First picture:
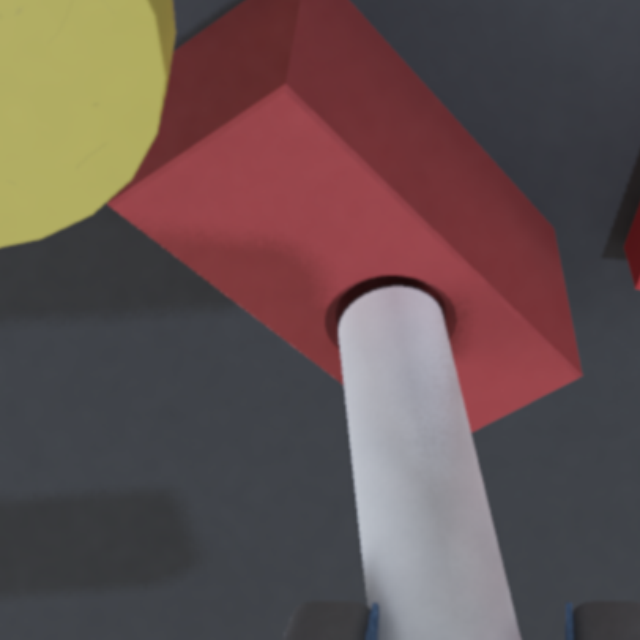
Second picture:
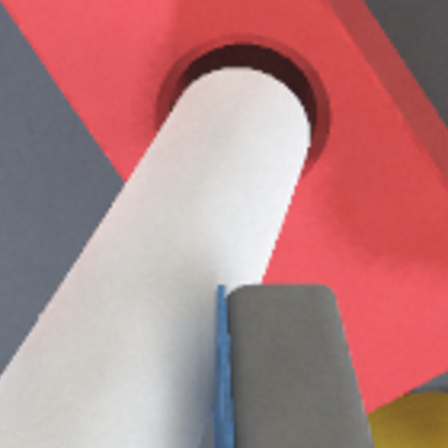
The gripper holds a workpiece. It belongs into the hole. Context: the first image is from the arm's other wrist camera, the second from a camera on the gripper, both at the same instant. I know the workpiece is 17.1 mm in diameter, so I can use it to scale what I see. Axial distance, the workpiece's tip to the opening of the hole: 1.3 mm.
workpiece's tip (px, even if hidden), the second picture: (241, 129)
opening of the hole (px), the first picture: (391, 322)
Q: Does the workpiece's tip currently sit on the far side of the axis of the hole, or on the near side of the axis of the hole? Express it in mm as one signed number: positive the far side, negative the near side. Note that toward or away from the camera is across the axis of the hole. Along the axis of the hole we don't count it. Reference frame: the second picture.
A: 1.1
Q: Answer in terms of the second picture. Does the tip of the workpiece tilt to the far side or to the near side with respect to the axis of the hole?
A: near side
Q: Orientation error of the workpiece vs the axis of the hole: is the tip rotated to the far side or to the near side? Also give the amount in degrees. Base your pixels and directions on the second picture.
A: 5° to the near side
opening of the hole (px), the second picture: (242, 117)
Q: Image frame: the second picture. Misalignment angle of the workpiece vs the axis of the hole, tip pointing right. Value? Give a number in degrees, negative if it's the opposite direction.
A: 7
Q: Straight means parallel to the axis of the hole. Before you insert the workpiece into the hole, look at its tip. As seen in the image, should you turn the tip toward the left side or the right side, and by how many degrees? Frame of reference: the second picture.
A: The left side, 7 degrees
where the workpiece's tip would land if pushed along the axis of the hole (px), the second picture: (242, 126)
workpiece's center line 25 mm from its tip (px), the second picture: (199, 216)
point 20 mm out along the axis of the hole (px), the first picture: (390, 420)
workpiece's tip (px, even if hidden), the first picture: (390, 323)
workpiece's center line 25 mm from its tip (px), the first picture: (411, 440)
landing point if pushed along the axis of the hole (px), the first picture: (390, 317)
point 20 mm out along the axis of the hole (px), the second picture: (234, 173)
